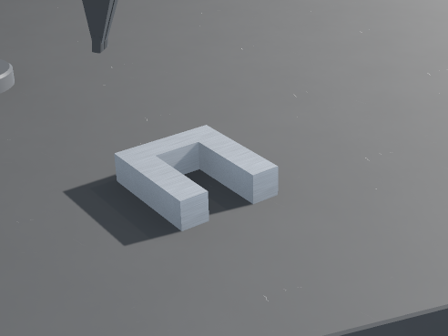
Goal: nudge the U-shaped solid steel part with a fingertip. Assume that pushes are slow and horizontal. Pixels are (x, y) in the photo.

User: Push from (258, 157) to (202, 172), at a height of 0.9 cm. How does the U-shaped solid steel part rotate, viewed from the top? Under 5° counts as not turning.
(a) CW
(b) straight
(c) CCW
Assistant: b
